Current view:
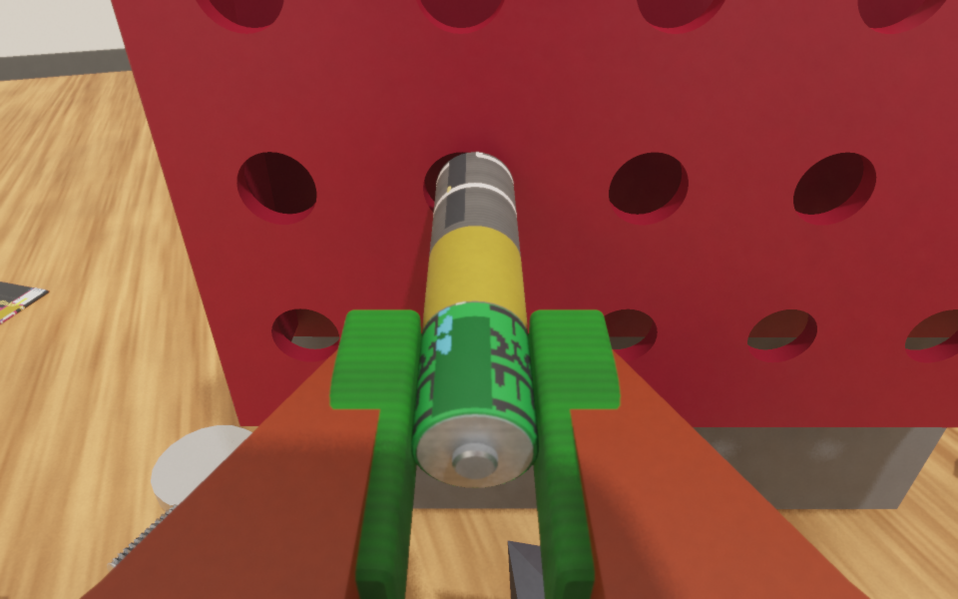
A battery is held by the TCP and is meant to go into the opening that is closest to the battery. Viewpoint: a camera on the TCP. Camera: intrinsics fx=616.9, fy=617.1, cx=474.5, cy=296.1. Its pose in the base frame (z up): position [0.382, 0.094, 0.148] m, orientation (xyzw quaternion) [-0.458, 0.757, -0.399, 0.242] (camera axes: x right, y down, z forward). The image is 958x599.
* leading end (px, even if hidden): (475, 186)
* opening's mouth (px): (462, 189)
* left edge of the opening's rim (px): (423, 188)
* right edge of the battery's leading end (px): (511, 187)
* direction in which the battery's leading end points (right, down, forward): [0.00, -0.63, 0.77]
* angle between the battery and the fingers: 0.0°
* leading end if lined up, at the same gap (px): (462, 195)
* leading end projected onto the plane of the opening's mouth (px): (475, 180)
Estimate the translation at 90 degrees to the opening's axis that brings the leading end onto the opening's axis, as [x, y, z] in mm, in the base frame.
[0.8, 1.5, -1.4]
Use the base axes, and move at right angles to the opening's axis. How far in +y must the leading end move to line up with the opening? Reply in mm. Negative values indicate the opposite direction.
1.5
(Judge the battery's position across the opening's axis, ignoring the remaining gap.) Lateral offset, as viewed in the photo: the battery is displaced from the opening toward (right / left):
Right
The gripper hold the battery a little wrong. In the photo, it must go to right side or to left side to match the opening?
Left side
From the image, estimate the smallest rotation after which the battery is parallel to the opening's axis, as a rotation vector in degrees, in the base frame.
[2, 4, 0]
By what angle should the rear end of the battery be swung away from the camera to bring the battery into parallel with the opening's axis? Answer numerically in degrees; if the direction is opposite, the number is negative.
-4.9
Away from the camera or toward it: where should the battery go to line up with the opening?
Away from it
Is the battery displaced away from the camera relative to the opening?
No
